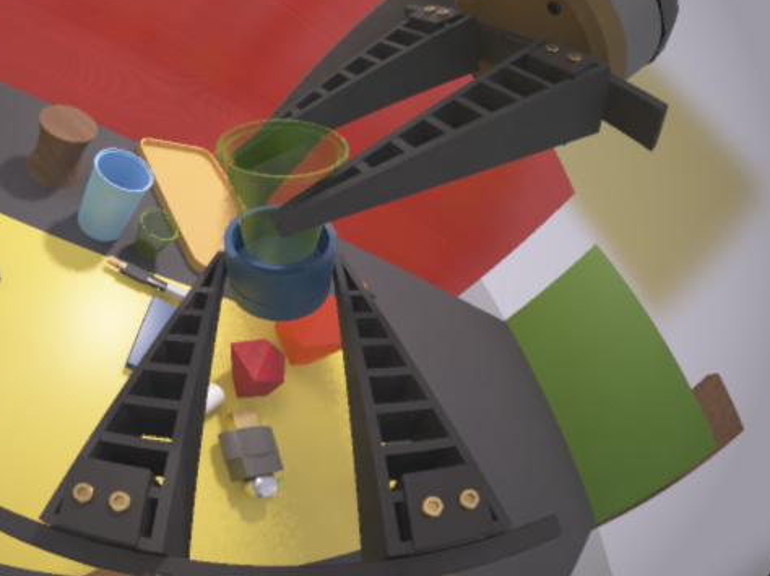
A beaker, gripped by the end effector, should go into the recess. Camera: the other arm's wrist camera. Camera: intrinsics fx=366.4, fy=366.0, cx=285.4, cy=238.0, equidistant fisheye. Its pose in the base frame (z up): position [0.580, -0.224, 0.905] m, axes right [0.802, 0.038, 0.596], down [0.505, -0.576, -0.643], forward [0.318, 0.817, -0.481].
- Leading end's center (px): (280, 239)
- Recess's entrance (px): (280, 235)
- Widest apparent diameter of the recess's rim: 99 px
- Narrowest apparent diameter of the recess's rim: 61 px
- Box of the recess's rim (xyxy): [231, 208, 329, 269]
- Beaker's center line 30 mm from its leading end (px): (282, 155)
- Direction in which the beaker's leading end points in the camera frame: [-0.02, 0.76, 0.65]
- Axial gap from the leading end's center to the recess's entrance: 5.8 mm
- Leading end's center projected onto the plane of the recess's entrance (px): (280, 252)
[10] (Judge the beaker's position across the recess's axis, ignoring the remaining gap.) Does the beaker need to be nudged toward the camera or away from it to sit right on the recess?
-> Away from it
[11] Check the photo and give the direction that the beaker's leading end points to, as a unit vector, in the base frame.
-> [0.57, 0.09, -0.81]
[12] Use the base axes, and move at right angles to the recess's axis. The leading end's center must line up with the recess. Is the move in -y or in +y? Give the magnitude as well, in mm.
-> +y, 9.4 mm
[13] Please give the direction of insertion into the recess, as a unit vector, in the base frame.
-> [0.57, 0.06, -0.82]
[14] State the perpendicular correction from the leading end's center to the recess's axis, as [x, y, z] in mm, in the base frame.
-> [-0.7, 9.4, 0.2]
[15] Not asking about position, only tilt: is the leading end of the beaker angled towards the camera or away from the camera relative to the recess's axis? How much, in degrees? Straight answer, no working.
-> Away, 2°
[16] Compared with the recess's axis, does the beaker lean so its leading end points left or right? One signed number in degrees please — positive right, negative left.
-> 0
